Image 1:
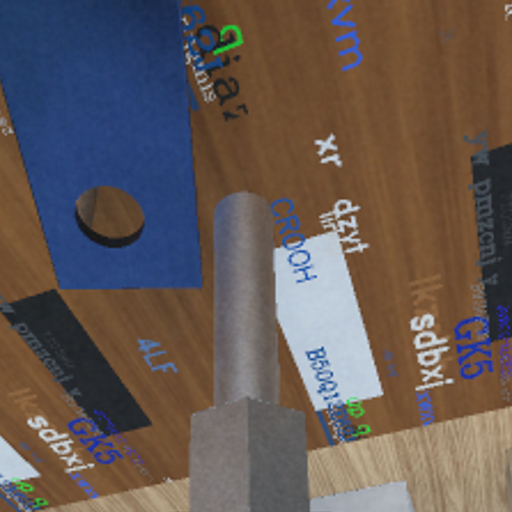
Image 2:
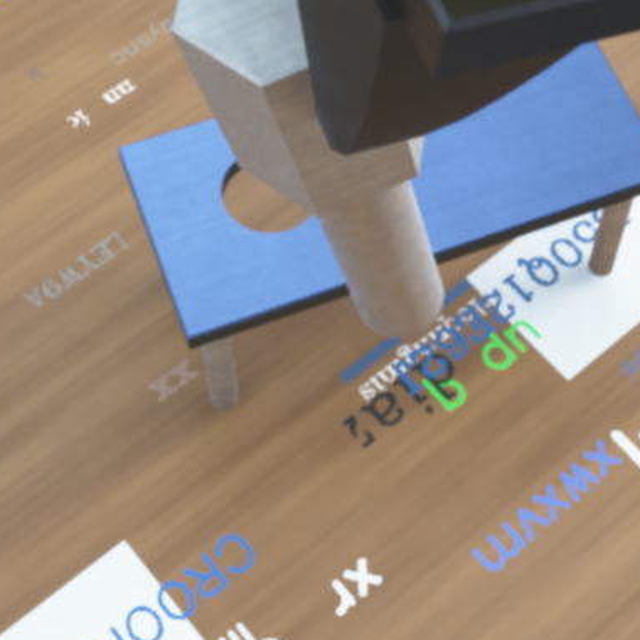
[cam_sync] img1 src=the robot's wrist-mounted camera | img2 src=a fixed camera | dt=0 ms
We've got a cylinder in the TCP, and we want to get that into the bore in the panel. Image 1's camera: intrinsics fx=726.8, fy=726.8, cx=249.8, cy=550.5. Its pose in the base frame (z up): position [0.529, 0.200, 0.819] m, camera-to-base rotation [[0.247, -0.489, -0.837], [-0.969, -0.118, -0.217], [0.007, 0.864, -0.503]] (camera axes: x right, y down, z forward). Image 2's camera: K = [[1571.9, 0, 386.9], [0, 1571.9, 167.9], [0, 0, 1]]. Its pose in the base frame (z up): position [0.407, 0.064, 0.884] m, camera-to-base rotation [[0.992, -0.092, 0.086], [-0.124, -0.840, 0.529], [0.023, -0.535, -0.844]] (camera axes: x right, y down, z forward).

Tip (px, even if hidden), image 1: (243, 210)
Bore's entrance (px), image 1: (109, 218)
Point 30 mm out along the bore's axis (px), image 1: (97, 302)
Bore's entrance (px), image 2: (271, 189)
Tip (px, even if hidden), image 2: (401, 300)
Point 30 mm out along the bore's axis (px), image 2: (263, 86)
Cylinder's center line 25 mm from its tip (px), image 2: (375, 232)
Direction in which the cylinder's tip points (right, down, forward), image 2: [0.15, 0.46, 0.88]
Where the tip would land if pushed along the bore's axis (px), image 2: (399, 335)
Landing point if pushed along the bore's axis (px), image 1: (243, 179)
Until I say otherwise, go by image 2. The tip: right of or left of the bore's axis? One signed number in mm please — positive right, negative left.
20.7
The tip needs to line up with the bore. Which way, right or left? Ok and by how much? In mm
Left, 20.7 mm
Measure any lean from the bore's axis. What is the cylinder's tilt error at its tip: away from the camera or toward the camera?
The tip is off by 4.5° away from the camera.
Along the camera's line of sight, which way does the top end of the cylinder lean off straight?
Toward the camera
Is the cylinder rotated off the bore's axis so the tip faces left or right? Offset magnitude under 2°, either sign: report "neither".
Right
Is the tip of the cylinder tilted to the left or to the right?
The tip is tilted to the right.
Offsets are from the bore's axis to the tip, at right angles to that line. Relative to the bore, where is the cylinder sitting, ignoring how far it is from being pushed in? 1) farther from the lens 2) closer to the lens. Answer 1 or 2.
2
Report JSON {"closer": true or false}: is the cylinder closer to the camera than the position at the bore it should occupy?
{"closer": true}
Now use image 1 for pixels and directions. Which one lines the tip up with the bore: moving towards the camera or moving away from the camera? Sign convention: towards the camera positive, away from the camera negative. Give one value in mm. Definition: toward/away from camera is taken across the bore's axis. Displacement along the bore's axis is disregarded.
-15.1
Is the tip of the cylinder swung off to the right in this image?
No.
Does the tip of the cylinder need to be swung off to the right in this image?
Yes.
